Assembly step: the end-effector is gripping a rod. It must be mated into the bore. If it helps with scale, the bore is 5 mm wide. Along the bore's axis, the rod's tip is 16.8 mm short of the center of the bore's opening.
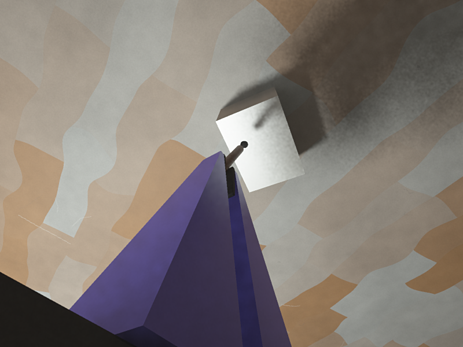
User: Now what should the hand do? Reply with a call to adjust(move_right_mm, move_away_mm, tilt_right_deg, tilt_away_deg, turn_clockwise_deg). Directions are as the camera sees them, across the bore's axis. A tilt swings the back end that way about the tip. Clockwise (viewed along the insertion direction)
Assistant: adjust(2.4, 3.8, 14, 5, 0)

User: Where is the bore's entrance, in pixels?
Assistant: (244, 144)

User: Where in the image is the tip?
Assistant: (239, 149)

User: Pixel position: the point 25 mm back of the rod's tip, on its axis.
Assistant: (225, 164)

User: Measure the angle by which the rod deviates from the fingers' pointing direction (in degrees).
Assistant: 21°

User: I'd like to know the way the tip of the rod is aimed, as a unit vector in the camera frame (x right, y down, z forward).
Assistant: [0.30, -0.37, 0.88]

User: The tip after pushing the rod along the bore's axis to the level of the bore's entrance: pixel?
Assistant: (240, 138)
